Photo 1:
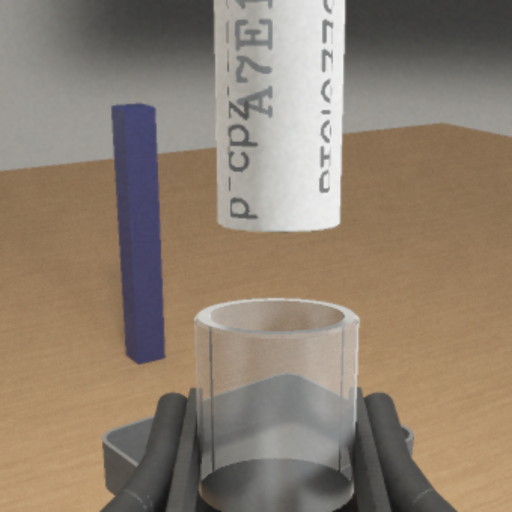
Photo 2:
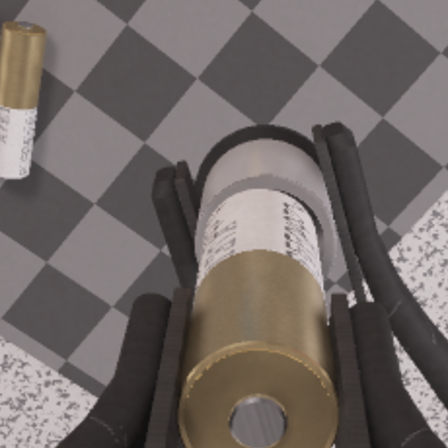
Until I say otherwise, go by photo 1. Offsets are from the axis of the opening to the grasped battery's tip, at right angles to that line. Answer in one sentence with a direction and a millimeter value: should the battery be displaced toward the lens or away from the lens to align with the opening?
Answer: It should be displaced 4 mm toward the lens.
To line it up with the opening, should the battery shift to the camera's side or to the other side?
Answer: the camera's side
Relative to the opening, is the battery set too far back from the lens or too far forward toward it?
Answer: Too far back from the lens, 4 mm.
